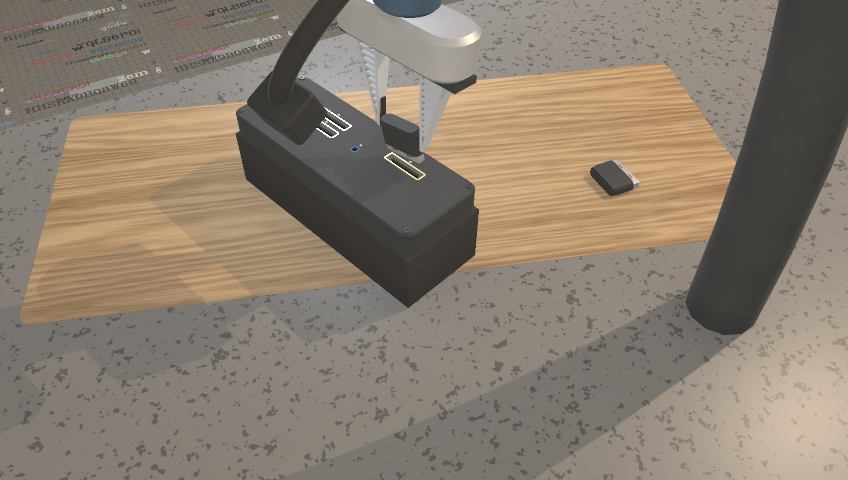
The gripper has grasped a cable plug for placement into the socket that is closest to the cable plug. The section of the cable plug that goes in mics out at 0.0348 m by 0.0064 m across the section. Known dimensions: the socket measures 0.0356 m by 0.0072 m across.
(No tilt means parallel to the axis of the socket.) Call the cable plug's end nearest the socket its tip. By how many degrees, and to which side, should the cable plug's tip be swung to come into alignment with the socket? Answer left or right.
9 degrees, left
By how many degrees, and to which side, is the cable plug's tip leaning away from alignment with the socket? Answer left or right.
9 degrees, right
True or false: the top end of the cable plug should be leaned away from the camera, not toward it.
False
